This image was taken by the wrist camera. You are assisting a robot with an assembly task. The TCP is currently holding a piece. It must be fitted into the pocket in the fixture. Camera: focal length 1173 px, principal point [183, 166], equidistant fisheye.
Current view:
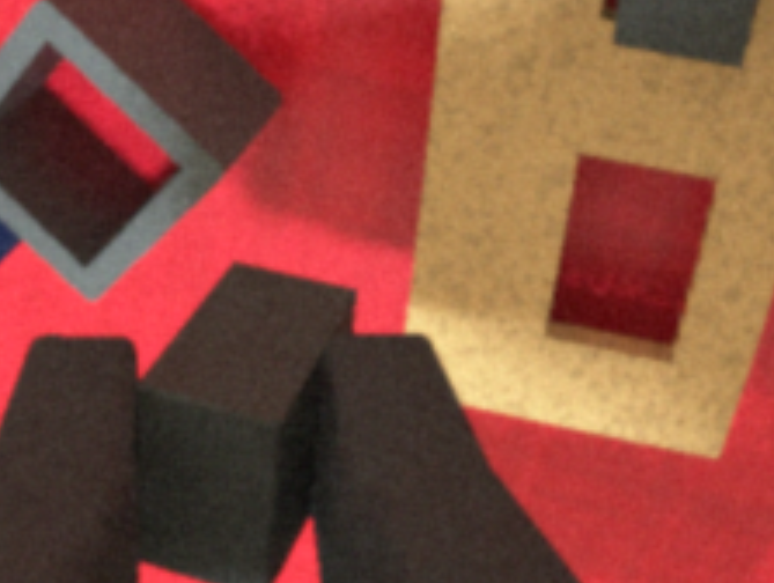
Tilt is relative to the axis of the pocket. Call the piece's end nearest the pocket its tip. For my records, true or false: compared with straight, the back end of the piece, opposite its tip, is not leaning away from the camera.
True
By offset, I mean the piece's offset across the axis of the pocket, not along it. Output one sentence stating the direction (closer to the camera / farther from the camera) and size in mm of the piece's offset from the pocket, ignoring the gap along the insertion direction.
The piece is 7.6 mm farther from the camera.
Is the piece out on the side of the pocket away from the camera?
Yes
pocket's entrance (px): [628, 262]
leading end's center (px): [289, 362]
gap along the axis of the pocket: 25.0 mm
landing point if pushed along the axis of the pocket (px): [358, 235]
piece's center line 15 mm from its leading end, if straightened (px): [234, 461]
